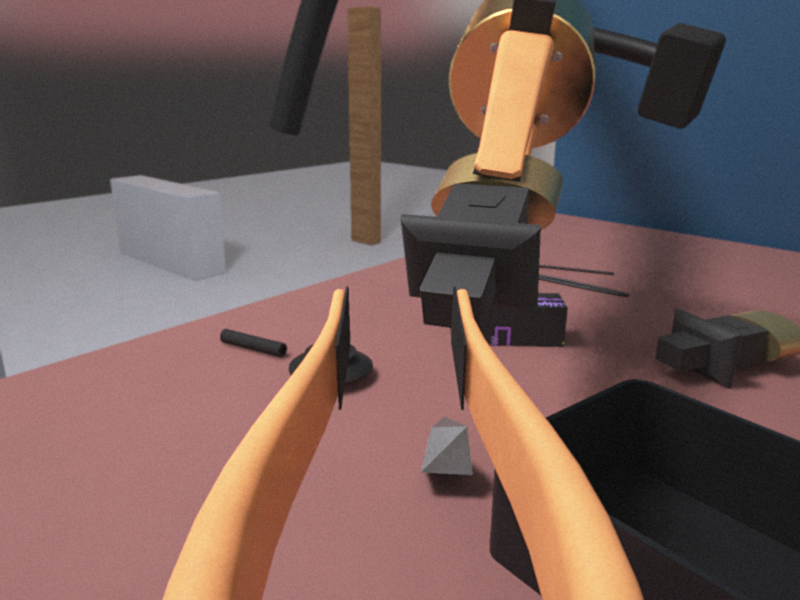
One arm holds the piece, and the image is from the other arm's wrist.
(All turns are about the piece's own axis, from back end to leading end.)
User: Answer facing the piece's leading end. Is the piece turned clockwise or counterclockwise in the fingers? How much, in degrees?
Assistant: 9° counterclockwise
